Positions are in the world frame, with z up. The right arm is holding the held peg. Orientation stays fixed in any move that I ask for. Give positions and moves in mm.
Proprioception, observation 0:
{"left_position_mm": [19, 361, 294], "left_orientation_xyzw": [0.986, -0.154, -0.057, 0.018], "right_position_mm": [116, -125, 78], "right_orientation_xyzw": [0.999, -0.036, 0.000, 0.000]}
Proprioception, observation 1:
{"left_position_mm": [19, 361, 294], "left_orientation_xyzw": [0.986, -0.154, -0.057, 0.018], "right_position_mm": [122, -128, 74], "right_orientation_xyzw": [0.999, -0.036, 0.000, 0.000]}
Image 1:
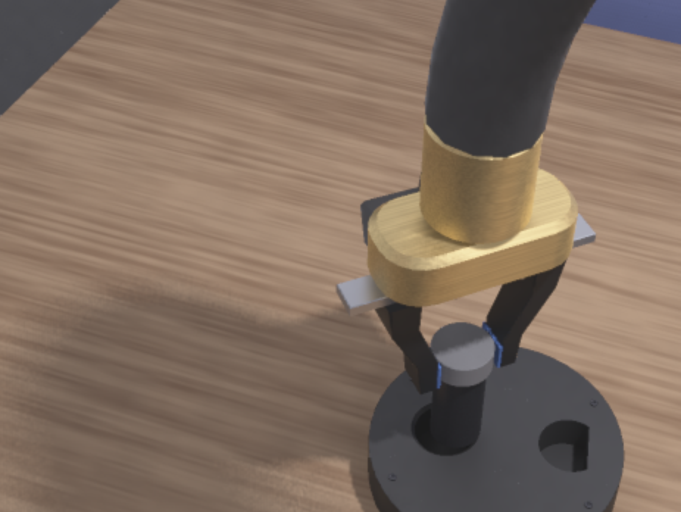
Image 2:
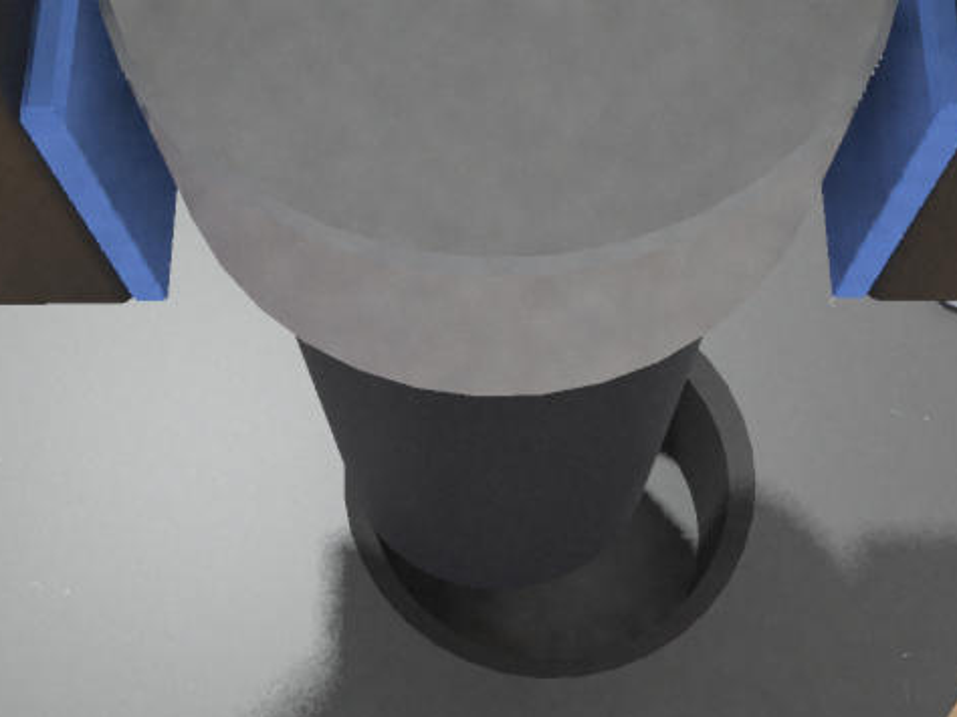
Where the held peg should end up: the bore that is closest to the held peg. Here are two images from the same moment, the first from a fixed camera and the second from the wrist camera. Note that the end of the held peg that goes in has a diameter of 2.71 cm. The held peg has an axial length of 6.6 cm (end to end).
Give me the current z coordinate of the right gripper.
74 mm
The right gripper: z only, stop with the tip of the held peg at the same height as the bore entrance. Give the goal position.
[122, -128, 74]
